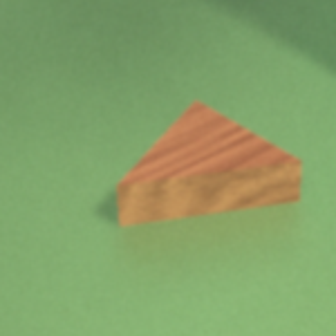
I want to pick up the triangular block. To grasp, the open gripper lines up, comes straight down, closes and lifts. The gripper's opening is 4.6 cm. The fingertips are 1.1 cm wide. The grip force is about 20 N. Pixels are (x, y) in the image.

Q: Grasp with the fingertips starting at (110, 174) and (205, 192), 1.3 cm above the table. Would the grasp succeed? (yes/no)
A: no
